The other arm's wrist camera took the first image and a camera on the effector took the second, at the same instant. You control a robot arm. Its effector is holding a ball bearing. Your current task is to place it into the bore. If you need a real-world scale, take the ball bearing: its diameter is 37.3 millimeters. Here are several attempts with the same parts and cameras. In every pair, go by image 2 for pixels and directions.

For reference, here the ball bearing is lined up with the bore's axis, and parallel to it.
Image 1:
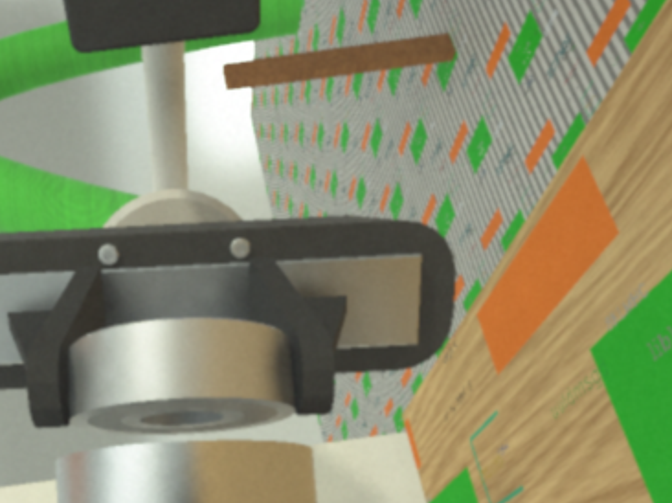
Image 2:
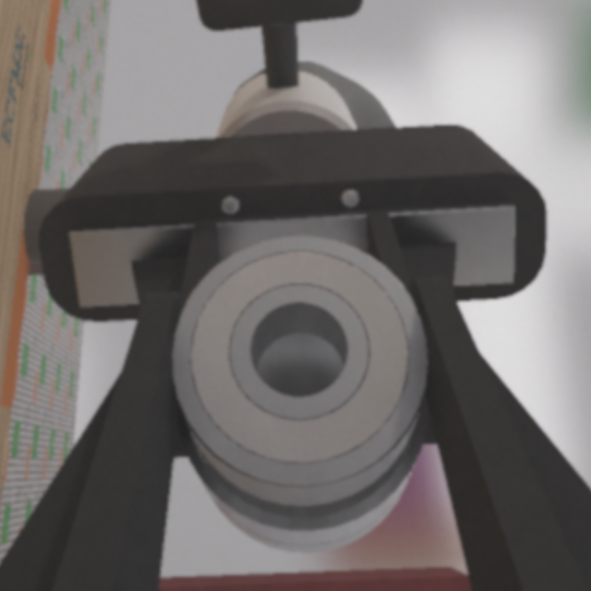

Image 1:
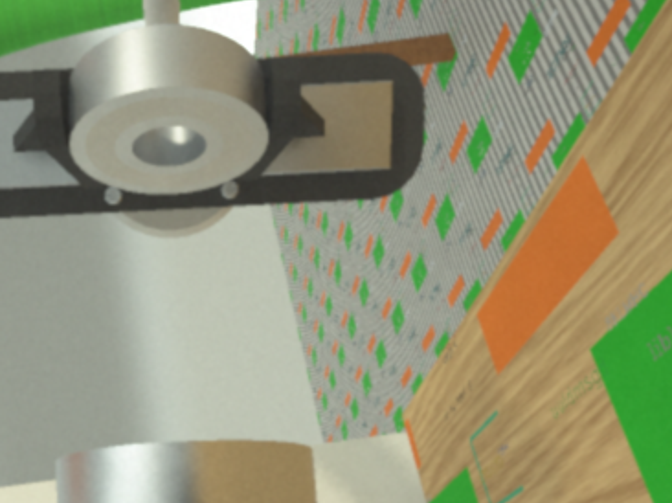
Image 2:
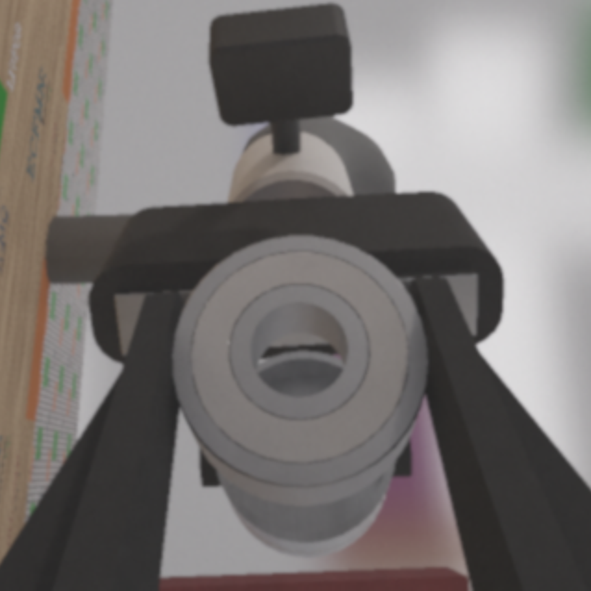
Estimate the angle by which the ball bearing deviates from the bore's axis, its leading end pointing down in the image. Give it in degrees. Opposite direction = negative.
0.0
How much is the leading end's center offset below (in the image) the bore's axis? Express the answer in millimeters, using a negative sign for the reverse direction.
5.8
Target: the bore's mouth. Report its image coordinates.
[304, 439]
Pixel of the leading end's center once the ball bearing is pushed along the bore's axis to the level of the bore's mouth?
[306, 466]
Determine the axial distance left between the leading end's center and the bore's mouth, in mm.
59.5 mm

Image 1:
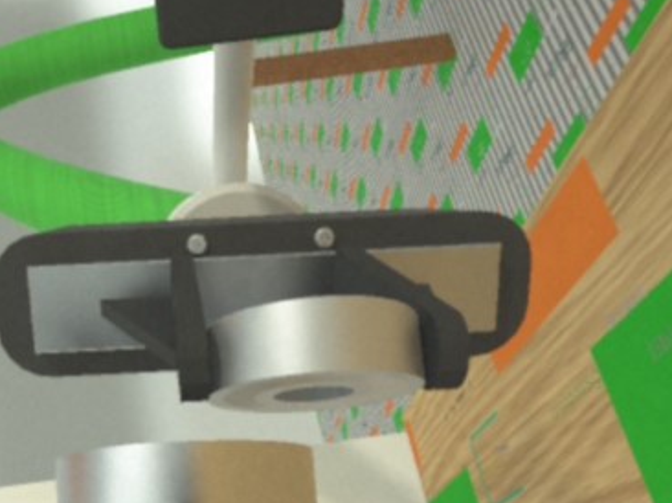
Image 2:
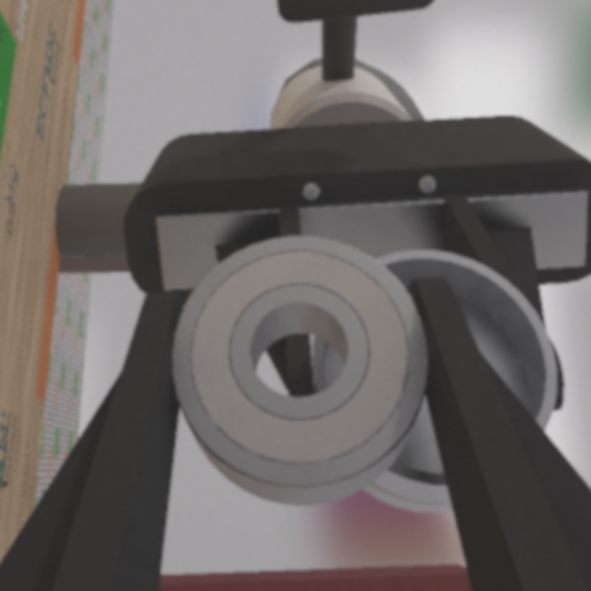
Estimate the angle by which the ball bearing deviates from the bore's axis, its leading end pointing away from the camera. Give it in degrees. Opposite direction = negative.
0.0
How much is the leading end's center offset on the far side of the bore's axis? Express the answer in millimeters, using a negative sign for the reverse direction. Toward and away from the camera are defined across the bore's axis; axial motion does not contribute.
-11.9
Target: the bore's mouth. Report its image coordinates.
[432, 356]
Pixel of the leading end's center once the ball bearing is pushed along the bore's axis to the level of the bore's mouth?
[302, 397]
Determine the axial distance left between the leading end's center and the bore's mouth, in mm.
10.6 mm

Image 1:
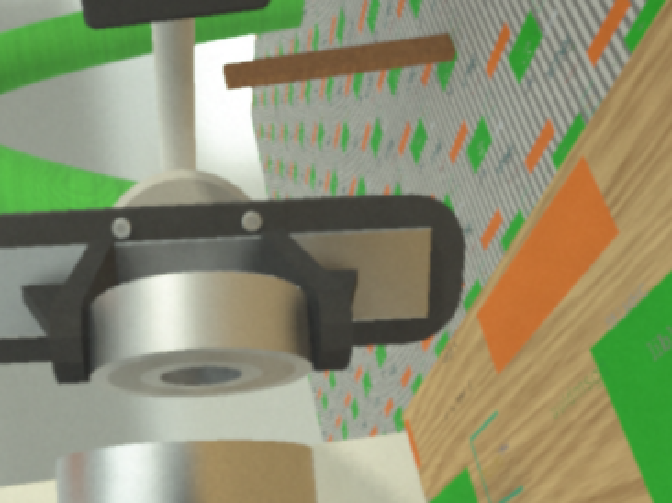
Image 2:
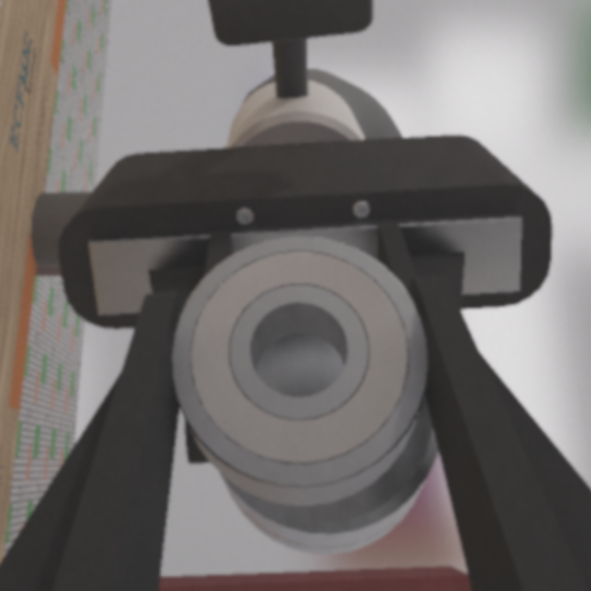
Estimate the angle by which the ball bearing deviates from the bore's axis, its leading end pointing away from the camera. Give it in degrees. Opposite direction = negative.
0.0
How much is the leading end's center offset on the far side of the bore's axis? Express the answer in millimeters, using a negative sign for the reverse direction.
-0.7
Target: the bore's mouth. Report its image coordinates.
[322, 399]
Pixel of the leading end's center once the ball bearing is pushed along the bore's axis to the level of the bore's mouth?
[302, 403]
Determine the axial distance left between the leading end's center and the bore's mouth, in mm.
13.7 mm

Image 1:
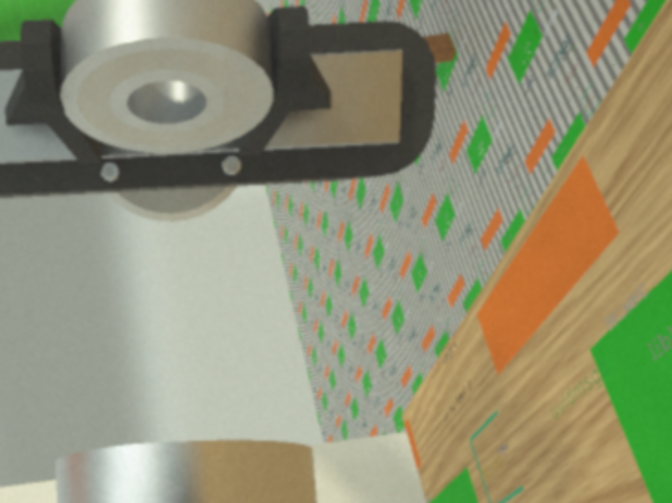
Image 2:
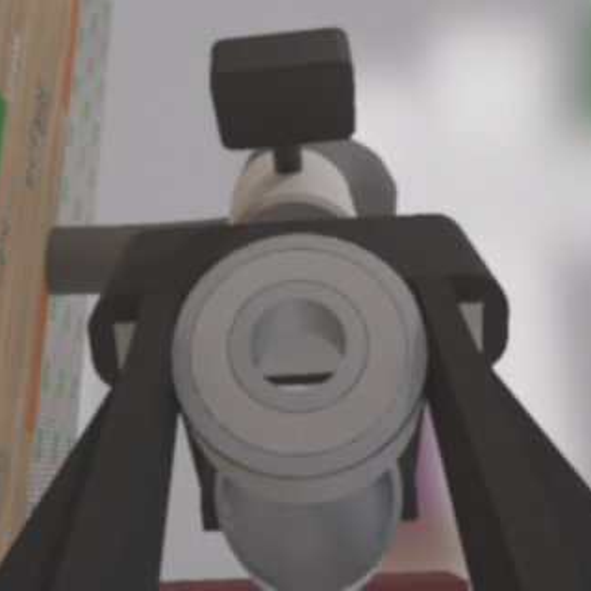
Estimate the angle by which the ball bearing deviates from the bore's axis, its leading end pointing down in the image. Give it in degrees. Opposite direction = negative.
3.4
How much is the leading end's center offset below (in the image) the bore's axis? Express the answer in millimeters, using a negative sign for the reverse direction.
-3.5
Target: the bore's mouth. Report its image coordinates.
[307, 486]
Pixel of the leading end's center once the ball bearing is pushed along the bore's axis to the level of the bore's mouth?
[307, 470]
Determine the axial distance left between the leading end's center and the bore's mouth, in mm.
62.6 mm
